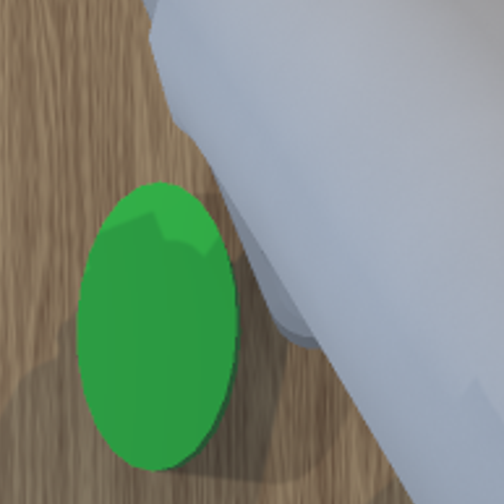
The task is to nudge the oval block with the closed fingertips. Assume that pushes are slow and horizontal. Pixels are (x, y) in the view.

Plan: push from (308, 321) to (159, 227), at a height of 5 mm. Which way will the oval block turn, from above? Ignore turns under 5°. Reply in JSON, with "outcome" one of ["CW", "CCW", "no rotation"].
{"outcome": "CCW"}
